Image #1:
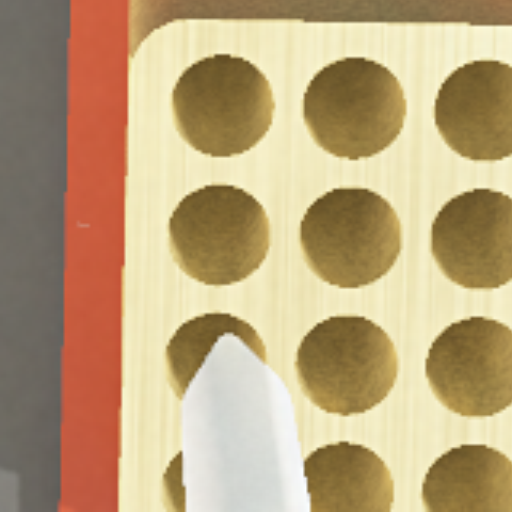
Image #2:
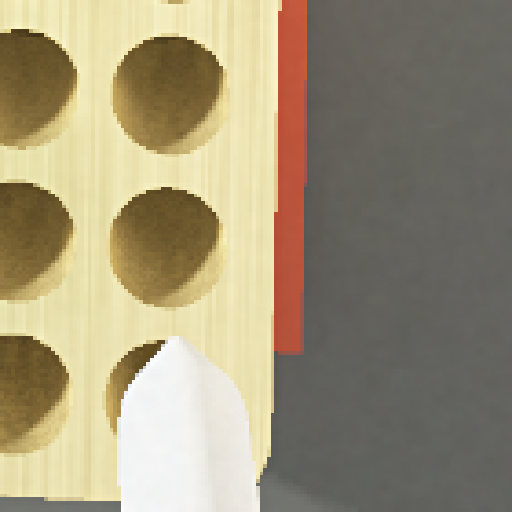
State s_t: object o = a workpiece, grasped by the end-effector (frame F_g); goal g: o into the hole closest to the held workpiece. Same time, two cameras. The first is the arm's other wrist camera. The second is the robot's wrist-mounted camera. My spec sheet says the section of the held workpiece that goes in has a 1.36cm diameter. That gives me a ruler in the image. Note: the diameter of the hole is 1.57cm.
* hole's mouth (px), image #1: (219, 235)
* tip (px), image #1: (228, 347)
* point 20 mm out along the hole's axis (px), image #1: (228, 320)
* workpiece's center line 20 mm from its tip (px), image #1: (242, 462)
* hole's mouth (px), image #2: (167, 247)
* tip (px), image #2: (178, 352)
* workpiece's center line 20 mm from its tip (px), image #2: (187, 473)
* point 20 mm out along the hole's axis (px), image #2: (174, 338)
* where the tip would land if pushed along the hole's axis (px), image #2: (169, 241)
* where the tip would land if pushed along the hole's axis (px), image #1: (217, 240)
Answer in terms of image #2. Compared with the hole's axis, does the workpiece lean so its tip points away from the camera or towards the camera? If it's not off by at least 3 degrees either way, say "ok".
ok
